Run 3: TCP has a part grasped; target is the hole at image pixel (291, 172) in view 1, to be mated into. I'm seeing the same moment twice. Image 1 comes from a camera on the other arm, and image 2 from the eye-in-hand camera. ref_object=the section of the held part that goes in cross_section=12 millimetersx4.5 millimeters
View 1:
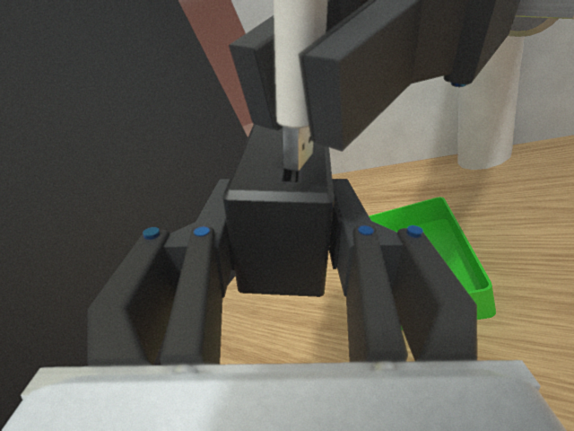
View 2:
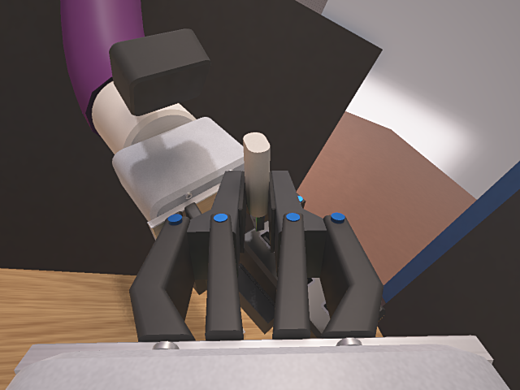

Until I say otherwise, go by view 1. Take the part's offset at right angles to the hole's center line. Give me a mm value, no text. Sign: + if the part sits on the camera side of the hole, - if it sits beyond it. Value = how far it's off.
9.1

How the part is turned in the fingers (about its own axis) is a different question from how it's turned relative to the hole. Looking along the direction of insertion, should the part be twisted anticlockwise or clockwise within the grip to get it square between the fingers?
clockwise

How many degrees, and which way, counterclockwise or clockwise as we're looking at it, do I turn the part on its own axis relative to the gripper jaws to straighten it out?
16.6 degrees clockwise

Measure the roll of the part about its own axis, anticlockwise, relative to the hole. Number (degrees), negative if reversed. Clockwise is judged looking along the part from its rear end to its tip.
-18.6

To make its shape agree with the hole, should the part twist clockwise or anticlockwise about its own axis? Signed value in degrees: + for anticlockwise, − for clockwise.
18.6

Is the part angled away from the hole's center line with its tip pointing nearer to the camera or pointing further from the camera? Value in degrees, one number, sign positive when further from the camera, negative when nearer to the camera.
0.0
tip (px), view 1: (298, 160)
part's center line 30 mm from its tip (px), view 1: (300, 40)
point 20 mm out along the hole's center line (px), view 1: (291, 110)
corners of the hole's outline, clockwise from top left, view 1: (284, 163), (299, 163), (298, 182), (281, 181)
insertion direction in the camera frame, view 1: [0.00, 0.80, 0.60]
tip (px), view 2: (257, 222)
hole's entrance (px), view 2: (270, 240)
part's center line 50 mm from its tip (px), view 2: (256, 143)
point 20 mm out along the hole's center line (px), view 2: (272, 216)
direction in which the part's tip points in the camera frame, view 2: [-0.01, 0.70, 0.71]
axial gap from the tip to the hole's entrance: 0.88 cm
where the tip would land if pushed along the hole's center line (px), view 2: (257, 232)
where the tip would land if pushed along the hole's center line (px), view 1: (298, 187)

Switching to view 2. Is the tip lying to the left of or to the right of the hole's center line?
left

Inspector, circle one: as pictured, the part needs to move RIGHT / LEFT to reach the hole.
Right
